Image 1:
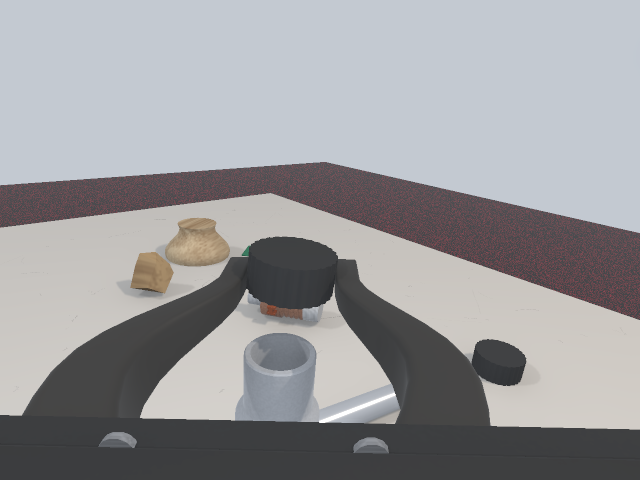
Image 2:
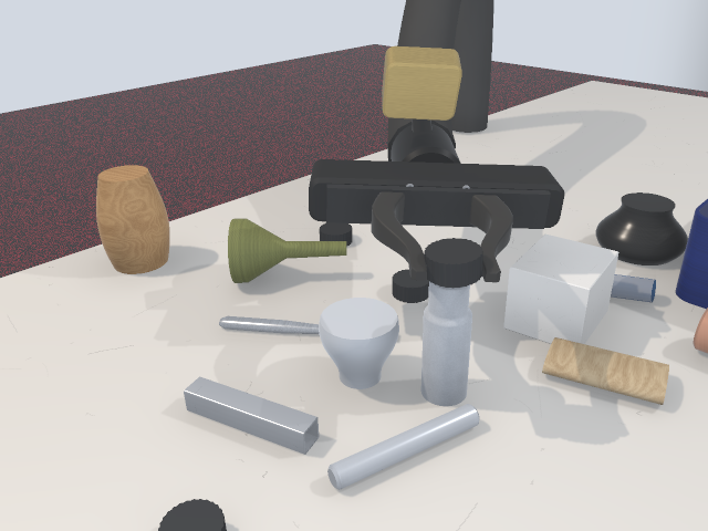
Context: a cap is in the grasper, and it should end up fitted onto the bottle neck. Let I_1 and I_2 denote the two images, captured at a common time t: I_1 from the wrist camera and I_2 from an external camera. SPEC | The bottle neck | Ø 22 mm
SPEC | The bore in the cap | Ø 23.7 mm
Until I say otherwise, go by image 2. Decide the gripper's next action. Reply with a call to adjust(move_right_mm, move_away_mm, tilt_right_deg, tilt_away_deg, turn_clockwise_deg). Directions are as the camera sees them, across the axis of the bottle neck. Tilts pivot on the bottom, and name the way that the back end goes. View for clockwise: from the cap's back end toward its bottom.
adjust(-1.8, 17.2, 3, 1, 0)
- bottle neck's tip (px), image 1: [280, 351]
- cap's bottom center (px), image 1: [289, 287]
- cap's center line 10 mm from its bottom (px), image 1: [293, 260]
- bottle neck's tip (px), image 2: [449, 279]
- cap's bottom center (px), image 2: [453, 273]
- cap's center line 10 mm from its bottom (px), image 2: [453, 255]
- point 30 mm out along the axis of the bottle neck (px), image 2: [452, 229]
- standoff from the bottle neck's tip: 0.013 m
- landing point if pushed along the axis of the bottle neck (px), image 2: [452, 296]
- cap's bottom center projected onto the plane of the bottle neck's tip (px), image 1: [288, 322]
